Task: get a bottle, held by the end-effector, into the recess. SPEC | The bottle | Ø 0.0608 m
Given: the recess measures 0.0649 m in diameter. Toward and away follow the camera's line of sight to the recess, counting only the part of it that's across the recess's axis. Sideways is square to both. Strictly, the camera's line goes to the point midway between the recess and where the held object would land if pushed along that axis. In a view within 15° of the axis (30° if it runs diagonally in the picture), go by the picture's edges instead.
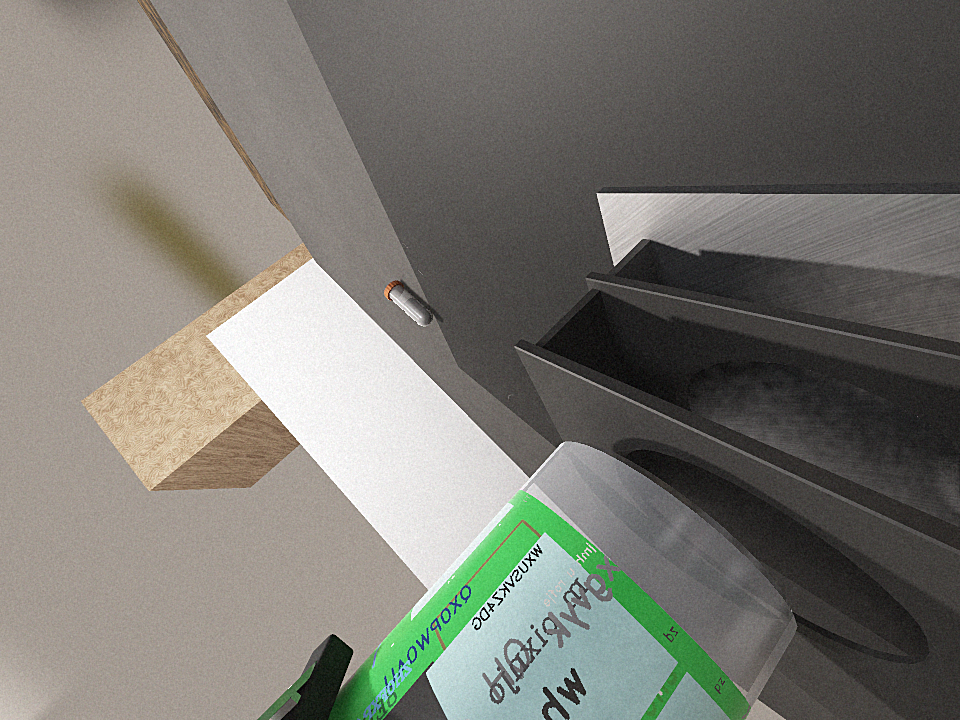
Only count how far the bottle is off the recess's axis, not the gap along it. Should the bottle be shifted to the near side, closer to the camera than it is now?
No

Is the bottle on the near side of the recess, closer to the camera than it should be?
Yes

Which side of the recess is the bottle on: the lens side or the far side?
the lens side

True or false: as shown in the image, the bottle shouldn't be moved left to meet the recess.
True

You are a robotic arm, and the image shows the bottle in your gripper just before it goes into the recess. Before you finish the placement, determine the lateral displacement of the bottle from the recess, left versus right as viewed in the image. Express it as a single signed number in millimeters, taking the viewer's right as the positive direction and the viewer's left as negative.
-15.8 mm
